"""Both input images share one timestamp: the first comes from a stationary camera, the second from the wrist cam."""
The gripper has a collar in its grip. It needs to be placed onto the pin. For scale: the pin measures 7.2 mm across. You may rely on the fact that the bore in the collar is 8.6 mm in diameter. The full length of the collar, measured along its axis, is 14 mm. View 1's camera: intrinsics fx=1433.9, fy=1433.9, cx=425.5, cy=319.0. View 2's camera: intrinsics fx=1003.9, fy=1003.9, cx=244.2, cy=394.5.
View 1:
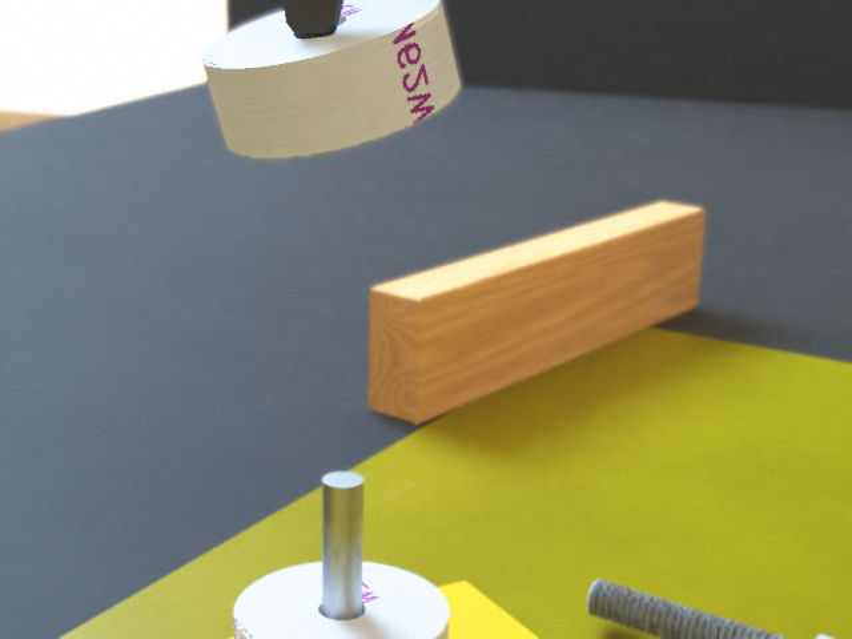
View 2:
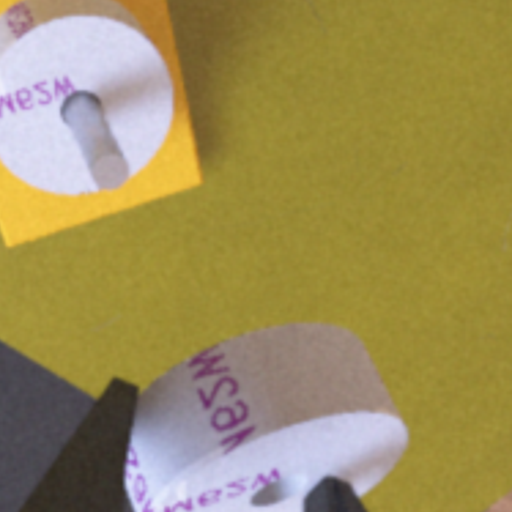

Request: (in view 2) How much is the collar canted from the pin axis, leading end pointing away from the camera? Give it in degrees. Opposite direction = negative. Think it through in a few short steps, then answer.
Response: Leading end at (241, 404)
10 mm back along its center line: (267, 464)
If it were straight, that would be at (265, 452)
The difference has a component of 13.3 px further from the camera
At about 4.62 px/mm, that's 13.3 / 4.62 = 2.9 mm
Its back end leans asin(2.9 / 10) = 17° that way, so its leading end points nearer to the camera
Final answer: -17

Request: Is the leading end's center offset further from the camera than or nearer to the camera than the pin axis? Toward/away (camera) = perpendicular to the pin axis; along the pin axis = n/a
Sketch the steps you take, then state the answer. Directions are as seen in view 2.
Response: View 2: leading end at (241, 404), pin at (111, 172)
View 1: leading end at (343, 112), pin at (343, 479)
Let g be the gap along the axis, d the offset away from view 2's camera, and s the offset to the right in view 2
s ≈ 2.4 mm
In view 2 it looks 36.6 mm out along the axis: 0.54 g + 0.84 d - 0.01 s = 36.6
In view 1 it looks 57.9 mm out along the axis: 0.92 g - 0.23 d - 0.32 s = 57.9
Solving: g = 64.3 mm, d = 2.2 mm
Final answer: further

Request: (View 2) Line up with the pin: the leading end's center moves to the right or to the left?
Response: left
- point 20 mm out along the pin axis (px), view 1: (343, 370)
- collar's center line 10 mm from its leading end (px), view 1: (327, 52)
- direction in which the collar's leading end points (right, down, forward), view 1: [0.23, 0.88, 0.41]
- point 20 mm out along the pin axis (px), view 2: (139, 231)
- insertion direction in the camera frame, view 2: [-0.33, -0.65, 0.68]
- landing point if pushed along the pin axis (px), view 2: (127, 176)
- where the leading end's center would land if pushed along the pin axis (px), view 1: (340, 487)
